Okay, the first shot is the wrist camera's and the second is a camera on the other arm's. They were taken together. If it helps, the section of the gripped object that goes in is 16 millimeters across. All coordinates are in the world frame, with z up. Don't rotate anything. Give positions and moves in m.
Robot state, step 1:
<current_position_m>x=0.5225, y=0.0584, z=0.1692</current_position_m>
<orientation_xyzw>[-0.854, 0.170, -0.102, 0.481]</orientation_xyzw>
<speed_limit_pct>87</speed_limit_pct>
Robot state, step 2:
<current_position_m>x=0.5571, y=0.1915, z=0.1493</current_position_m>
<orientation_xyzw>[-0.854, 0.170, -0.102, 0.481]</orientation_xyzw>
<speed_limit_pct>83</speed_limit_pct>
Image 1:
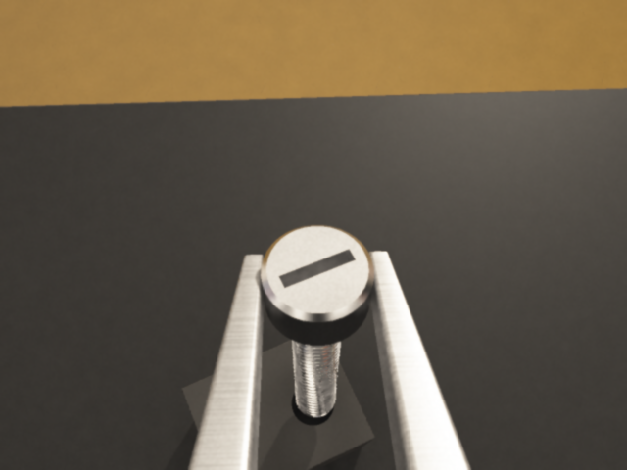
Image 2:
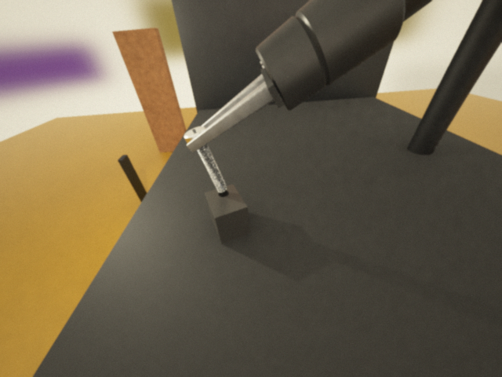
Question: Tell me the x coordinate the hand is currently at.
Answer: 0.5571
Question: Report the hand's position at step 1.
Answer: x=0.5225, y=0.0584, z=0.1692
